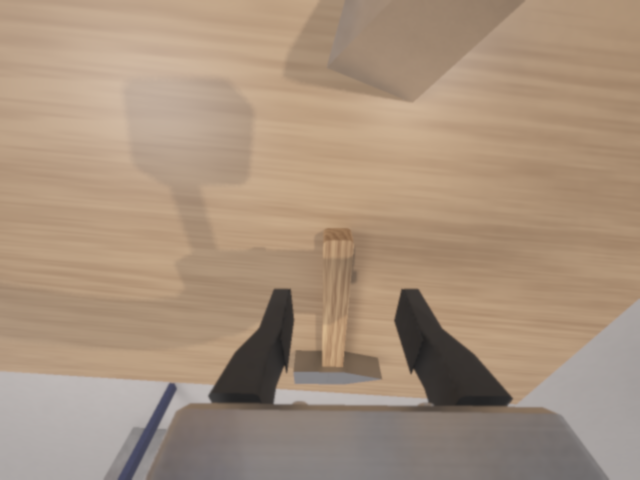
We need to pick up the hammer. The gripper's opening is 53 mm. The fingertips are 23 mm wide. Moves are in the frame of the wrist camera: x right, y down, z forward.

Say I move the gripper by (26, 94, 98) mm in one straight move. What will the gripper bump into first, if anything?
Nothing
